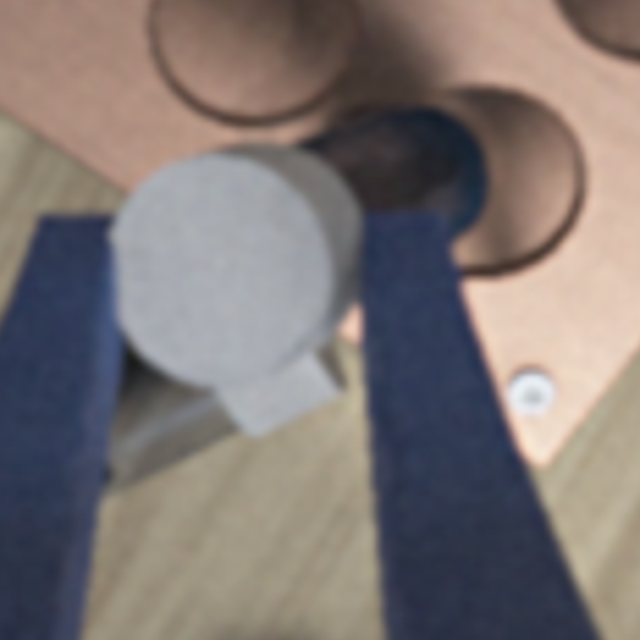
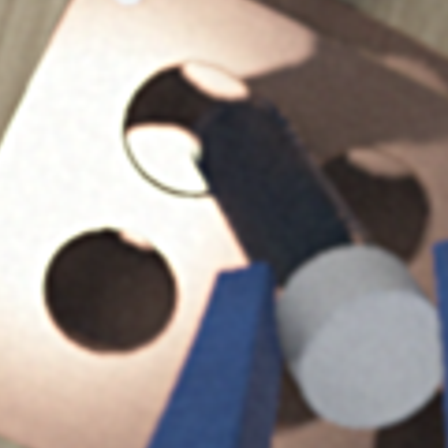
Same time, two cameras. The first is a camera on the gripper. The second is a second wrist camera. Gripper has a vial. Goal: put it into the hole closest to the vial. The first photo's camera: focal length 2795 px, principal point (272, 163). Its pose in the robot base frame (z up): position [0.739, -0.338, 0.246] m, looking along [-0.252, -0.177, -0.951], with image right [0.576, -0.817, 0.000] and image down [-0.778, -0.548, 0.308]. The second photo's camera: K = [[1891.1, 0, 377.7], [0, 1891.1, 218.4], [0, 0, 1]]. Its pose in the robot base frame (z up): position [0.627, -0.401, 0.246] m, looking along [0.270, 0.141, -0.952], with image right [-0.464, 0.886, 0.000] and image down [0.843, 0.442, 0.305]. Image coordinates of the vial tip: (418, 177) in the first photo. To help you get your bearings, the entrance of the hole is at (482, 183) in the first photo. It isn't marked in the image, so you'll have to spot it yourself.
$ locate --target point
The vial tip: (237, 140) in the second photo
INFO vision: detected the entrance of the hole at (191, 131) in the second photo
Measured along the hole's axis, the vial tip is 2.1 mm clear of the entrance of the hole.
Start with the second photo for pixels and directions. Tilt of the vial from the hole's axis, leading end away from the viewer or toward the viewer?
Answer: Toward

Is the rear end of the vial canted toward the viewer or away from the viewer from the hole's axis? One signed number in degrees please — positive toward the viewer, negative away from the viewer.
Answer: -3

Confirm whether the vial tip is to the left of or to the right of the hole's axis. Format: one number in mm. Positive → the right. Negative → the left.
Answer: 5.4

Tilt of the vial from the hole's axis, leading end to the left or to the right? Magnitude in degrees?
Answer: 20° left

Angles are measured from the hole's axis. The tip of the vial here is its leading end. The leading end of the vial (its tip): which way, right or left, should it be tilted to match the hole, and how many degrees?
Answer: Right, 20°
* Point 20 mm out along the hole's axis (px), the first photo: (501, 266)
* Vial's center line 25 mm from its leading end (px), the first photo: (336, 215)
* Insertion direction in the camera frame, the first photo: [0.00, -0.31, 0.95]
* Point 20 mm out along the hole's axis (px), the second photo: (174, 178)
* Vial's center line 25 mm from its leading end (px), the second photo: (294, 231)
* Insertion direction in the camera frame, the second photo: [0.00, -0.30, 0.95]
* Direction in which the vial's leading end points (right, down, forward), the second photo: [-0.31, -0.43, 0.85]
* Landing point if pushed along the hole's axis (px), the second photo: (238, 135)
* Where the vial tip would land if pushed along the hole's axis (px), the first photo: (416, 169)
